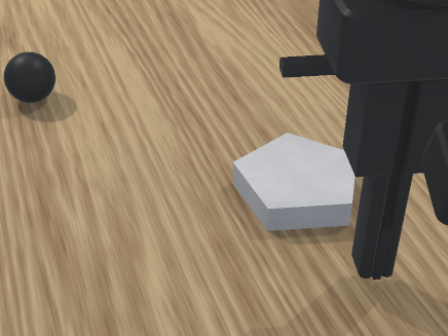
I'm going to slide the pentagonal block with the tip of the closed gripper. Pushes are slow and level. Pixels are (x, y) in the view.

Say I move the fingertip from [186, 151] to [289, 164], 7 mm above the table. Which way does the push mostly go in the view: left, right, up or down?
right

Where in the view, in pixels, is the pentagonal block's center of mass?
[298, 181]

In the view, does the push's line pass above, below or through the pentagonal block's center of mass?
Above it

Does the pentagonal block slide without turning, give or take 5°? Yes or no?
No
